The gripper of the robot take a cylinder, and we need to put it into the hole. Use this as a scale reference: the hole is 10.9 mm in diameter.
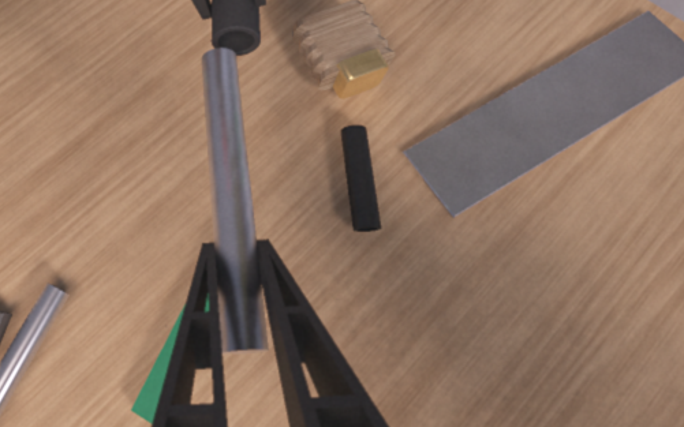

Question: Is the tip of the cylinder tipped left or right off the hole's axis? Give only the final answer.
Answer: left
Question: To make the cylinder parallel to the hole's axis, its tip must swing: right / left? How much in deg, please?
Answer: 4.5 degrees right
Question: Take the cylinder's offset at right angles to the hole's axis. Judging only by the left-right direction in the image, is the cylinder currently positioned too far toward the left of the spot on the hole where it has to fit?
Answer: Yes
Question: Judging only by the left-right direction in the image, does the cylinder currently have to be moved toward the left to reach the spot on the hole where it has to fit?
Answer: No
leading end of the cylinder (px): (218, 58)
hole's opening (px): (236, 42)
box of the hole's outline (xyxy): [218, 31, 253, 52]
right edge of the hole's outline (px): (253, 42)
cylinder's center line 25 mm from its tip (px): (225, 132)
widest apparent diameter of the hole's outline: 36 px
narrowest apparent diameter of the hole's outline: 21 px
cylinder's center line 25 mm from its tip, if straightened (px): (218, 133)
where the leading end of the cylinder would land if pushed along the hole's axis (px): (219, 42)
